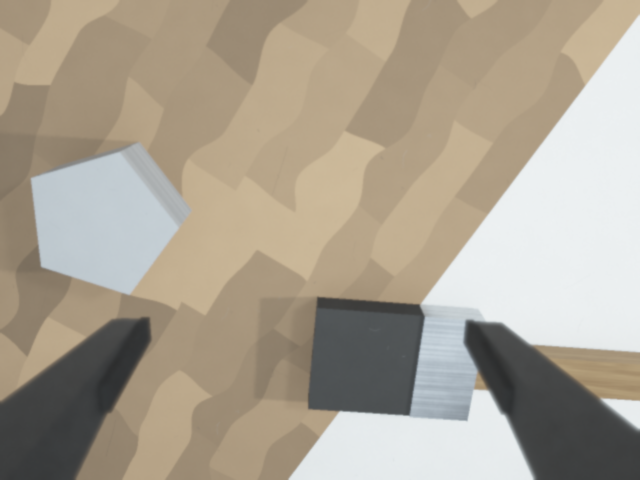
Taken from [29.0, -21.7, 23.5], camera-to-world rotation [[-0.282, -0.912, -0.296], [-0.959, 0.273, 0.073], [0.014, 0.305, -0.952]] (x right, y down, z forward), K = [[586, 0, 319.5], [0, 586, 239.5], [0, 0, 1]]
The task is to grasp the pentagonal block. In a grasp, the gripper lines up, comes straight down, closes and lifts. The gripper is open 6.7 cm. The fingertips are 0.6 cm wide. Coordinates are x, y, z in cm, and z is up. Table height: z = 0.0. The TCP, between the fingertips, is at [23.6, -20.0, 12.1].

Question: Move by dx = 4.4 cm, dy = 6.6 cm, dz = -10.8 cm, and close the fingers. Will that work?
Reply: No

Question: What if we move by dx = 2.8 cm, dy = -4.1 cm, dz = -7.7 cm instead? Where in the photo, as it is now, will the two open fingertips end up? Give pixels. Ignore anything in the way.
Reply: [302, 108] and [511, 111]

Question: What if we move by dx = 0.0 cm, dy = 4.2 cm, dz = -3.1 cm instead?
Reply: [33, 318] and [283, 320]

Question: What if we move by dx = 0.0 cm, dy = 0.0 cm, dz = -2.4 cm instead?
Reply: [175, 285] and [440, 288]

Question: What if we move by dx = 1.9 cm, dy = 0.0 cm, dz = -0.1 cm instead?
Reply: [118, 244] and [442, 248]
